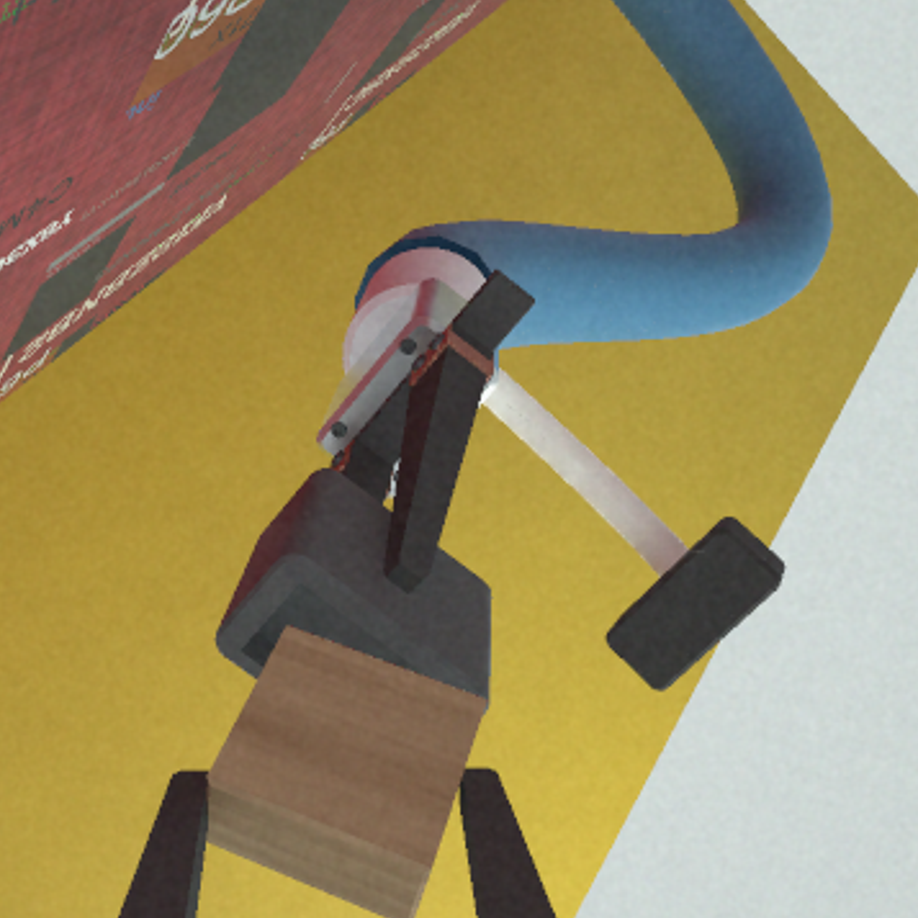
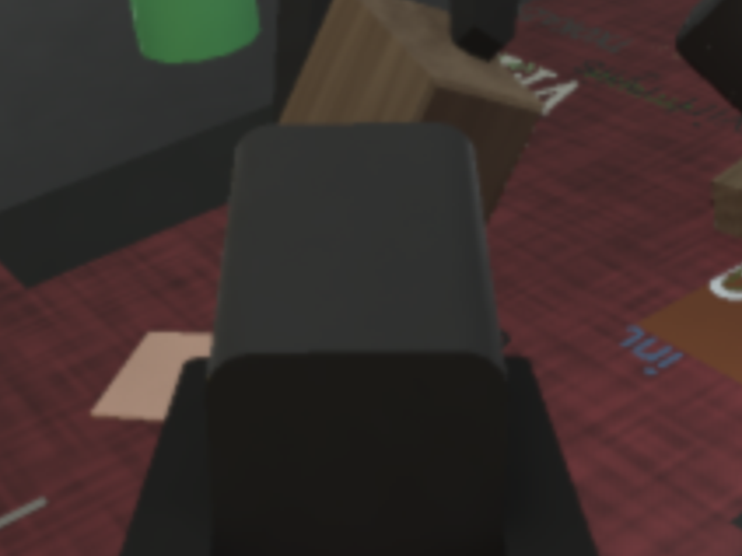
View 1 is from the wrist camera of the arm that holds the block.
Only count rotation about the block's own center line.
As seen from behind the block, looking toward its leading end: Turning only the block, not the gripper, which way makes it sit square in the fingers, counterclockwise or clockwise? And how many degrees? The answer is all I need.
Counterclockwise, 7°

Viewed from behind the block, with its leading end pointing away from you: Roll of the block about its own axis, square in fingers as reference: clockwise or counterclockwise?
Clockwise

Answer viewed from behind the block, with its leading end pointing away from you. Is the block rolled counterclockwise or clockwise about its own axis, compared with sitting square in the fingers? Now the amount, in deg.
Clockwise, 7°
